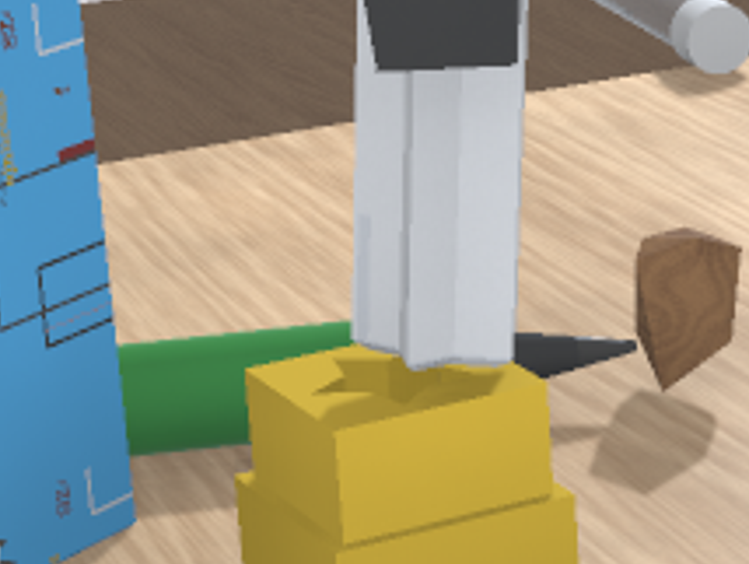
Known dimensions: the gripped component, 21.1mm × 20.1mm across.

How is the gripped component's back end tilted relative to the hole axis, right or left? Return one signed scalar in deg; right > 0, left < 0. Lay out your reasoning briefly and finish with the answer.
Leading end at (440, 352)
30 mm back along its center line: (447, 112)
If it were straight, that would be at (424, 115)
The difference has a component of 22.7 px right
At about 8.35 px/mm, that's 22.7 / 8.35 = 2.7 mm
Its back end leans asin(2.7 / 30) = 5° that way, so its leading end points left
Answer: +5

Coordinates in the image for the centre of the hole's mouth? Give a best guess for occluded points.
(393, 375)

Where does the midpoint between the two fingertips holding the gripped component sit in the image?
(454, 40)

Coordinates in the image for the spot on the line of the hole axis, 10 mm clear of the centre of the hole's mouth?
(387, 298)

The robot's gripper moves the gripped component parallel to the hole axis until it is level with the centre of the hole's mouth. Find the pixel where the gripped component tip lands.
(442, 377)

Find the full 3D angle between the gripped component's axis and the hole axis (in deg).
6
